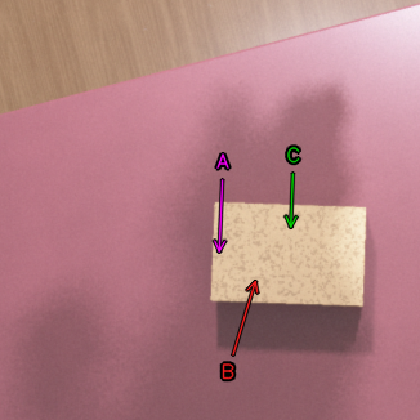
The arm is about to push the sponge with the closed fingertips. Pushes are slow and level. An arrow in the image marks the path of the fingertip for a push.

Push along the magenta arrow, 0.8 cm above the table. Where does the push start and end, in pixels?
From [222, 179] to [219, 251]

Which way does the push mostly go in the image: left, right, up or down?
down

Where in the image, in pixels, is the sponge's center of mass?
[289, 255]

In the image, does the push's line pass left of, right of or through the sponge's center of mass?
Left of it

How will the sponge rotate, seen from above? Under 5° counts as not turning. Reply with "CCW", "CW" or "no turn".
CCW
